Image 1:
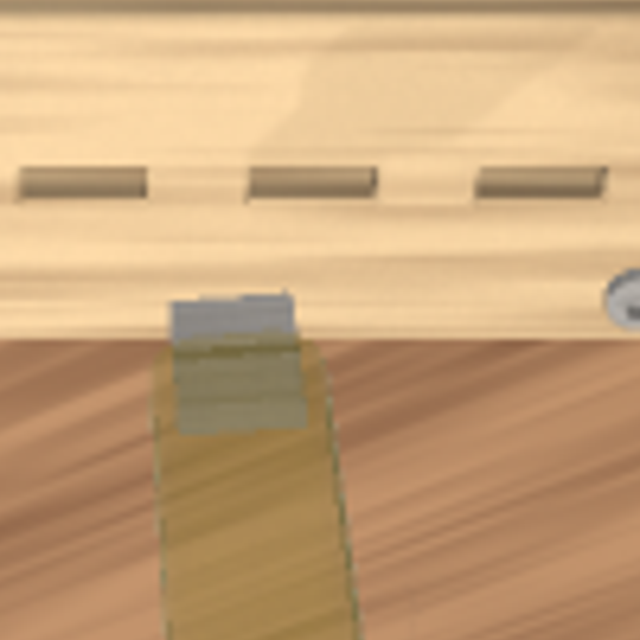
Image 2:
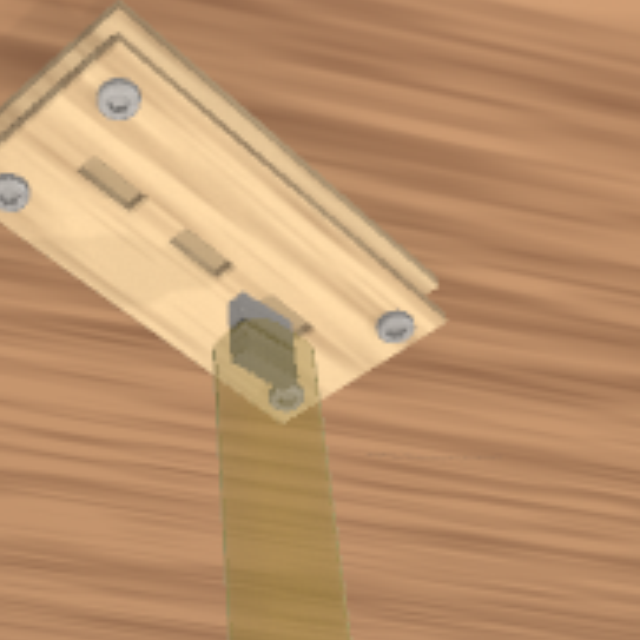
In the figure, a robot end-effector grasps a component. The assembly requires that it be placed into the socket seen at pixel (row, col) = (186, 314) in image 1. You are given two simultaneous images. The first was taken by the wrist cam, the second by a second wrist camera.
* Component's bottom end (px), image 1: [230, 310]
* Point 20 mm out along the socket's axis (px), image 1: [341, 372]
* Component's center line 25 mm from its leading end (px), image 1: [256, 569]
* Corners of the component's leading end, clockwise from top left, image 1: [171, 301], [288, 292], [289, 319], [173, 328]
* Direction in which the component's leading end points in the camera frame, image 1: [0.00, -0.68, 0.73]
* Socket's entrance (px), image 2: [201, 255]
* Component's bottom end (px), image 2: [259, 311]
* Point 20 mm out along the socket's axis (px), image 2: [206, 358]
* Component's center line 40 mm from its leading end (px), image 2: [282, 558]
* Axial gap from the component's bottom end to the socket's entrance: 9 mm
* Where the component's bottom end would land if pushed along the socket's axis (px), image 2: [255, 265]
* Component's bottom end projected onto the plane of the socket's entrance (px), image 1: [222, 227]

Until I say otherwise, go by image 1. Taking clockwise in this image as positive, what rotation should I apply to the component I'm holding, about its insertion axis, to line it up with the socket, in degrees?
+6°

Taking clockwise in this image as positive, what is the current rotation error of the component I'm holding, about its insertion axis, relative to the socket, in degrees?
-6°

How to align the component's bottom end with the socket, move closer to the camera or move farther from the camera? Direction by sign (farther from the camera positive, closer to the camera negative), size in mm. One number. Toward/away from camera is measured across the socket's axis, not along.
-3

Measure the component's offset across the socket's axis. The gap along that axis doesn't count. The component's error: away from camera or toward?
Away from the camera.

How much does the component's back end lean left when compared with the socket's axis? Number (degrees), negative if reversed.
0

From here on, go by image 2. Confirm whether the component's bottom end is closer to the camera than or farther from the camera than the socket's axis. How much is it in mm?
Farther, 3 mm

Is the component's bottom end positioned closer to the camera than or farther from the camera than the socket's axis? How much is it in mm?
Farther, 3 mm
